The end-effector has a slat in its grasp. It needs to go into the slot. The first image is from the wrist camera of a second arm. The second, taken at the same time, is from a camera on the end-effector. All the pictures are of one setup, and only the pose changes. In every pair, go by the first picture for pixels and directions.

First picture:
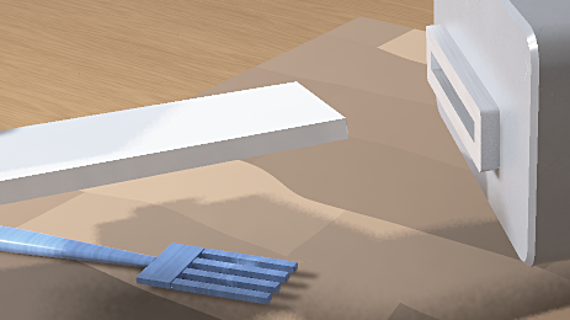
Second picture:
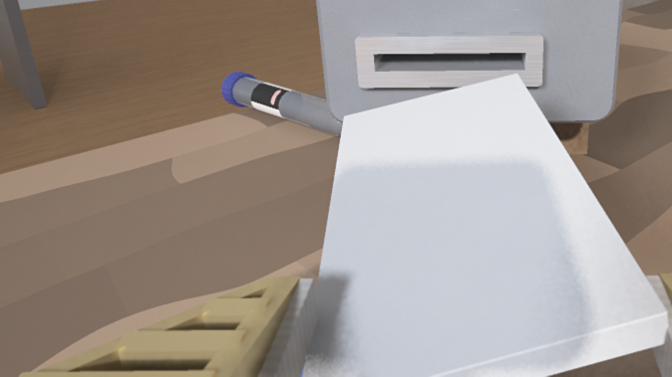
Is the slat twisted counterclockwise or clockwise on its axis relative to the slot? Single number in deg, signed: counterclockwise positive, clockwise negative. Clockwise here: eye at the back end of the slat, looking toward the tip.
+12
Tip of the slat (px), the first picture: (321, 108)
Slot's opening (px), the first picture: (451, 94)
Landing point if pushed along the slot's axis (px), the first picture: (448, 95)
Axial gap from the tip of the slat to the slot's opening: 32.4 mm

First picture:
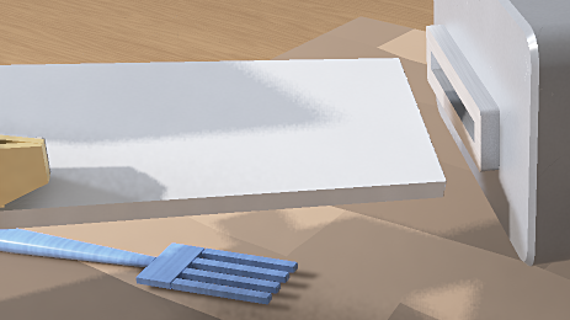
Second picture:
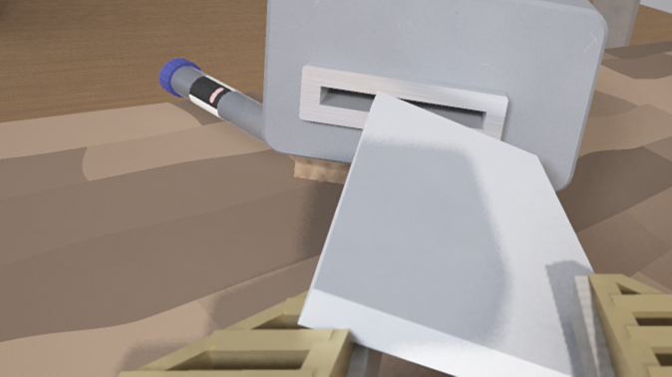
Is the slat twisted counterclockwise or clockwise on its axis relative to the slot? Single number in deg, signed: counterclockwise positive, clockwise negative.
-15
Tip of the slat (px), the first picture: (420, 124)
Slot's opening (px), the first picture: (451, 94)
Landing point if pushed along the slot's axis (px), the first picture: (466, 119)
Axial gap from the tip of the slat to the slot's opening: 11.4 mm
